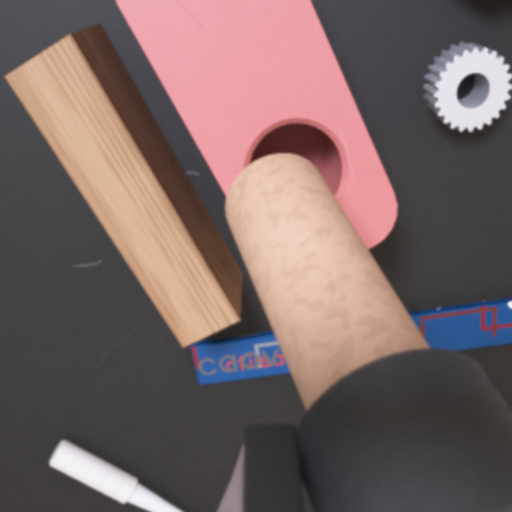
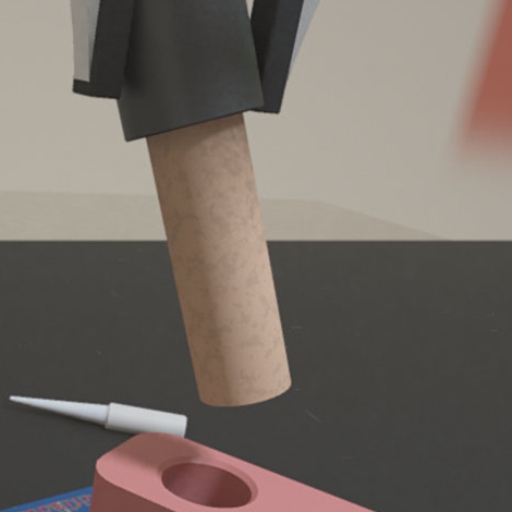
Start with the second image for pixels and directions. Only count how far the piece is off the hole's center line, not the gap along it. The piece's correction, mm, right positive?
-5 mm

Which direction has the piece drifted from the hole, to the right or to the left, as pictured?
It has drifted to the right.

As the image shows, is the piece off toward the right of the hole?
Yes

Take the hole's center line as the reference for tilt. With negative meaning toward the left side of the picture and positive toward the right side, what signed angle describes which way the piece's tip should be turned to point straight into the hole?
-21°

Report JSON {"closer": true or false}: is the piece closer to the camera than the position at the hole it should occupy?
{"closer": false}

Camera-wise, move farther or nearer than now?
Nearer

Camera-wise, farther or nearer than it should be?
Farther
